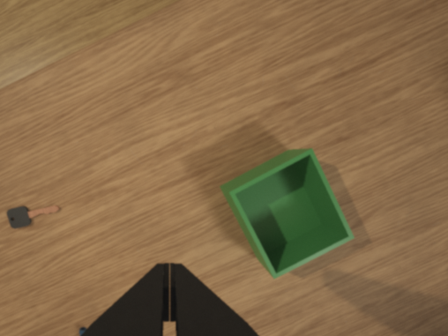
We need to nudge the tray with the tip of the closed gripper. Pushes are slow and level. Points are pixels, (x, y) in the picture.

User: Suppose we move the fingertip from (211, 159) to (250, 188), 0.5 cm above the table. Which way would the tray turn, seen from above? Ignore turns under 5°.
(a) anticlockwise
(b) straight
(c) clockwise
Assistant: b

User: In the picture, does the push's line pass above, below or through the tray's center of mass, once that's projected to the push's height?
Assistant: Through it

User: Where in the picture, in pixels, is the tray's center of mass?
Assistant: (279, 209)

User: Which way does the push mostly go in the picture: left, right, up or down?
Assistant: right
